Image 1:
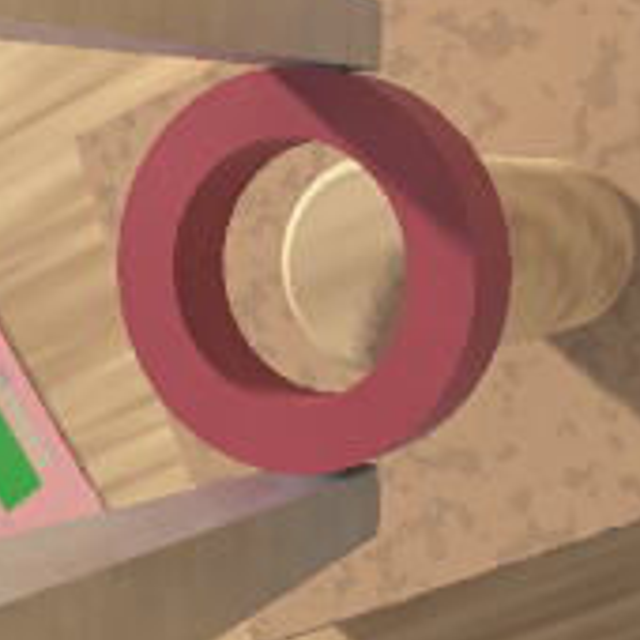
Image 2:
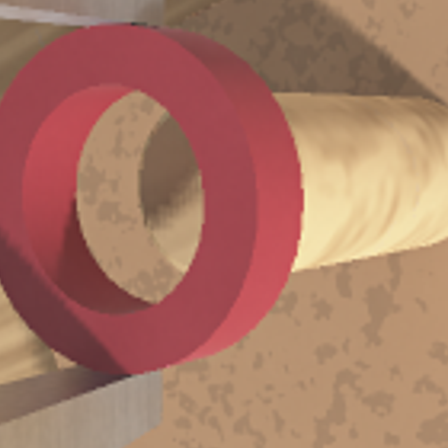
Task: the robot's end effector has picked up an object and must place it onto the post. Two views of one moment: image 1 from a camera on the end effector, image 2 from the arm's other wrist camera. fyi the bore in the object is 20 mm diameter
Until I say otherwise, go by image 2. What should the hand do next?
It's lined up and straight, so guide it straight on.
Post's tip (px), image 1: [375, 266]
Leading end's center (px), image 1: [332, 266]
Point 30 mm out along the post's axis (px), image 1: [191, 289]
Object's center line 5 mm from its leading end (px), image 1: [303, 269]
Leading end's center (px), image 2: [160, 195]
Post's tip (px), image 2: [209, 187]
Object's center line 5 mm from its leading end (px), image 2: [128, 198]
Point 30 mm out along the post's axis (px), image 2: [3, 202]
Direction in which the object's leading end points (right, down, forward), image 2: [0.36, -0.02, 0.93]
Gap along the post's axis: 8.2 mm
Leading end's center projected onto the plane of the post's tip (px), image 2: [209, 191]
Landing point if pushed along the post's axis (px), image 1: [375, 261]
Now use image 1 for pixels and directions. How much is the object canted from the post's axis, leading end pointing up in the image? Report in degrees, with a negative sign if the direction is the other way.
0
